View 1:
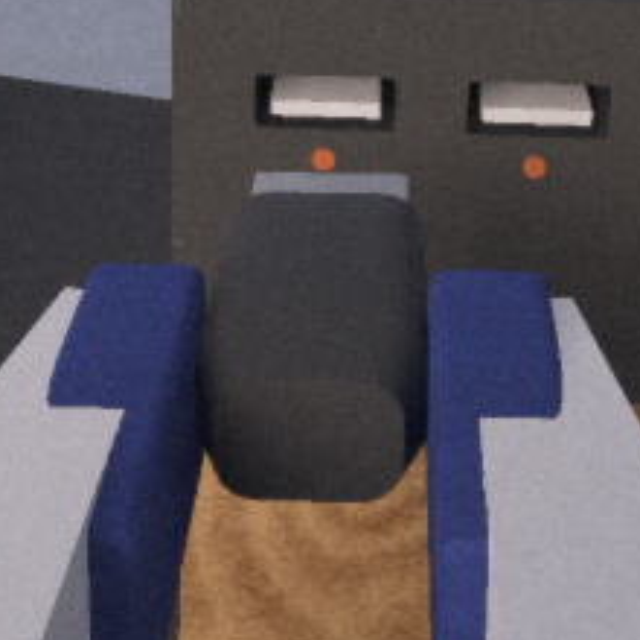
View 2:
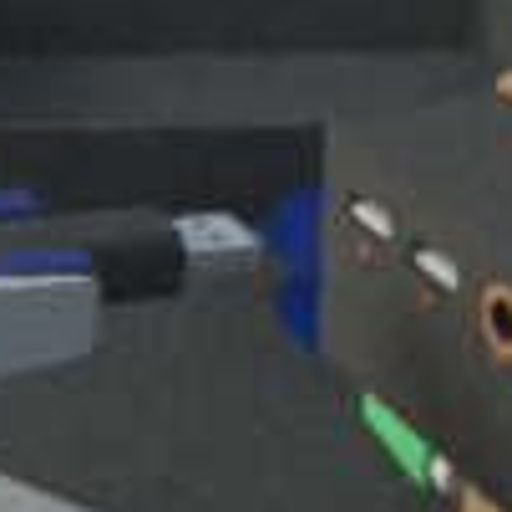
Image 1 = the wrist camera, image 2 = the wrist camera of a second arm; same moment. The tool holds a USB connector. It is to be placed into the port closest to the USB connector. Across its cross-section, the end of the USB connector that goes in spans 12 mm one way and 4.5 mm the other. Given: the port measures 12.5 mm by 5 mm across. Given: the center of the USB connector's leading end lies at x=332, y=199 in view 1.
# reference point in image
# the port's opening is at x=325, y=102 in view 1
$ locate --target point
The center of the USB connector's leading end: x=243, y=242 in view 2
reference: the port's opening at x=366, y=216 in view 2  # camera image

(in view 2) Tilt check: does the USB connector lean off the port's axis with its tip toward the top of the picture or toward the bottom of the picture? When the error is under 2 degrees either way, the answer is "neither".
Down
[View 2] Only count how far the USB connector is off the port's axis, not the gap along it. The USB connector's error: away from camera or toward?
Toward the camera.
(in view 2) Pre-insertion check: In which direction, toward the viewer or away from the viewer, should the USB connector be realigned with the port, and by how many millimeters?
Away from the viewer, 1.0 mm
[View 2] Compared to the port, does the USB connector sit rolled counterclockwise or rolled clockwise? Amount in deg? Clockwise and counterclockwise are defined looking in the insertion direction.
Counterclockwise, 2 degrees
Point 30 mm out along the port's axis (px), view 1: x=317, y=250
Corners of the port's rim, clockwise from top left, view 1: x=255, y=73, x=397, y=78, x=395, y=131, x=254, y=126
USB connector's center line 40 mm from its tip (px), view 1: x=309, y=426
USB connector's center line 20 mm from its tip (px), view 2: x=115, y=256
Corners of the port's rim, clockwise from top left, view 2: x=347, y=186, x=388, y=217, x=386, y=248, x=346, y=216
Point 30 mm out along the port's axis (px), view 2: x=187, y=253
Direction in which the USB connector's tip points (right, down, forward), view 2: [0.88, -0.16, 0.45]
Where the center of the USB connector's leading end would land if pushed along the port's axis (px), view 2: x=370, y=217
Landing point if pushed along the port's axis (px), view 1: x=336, y=99
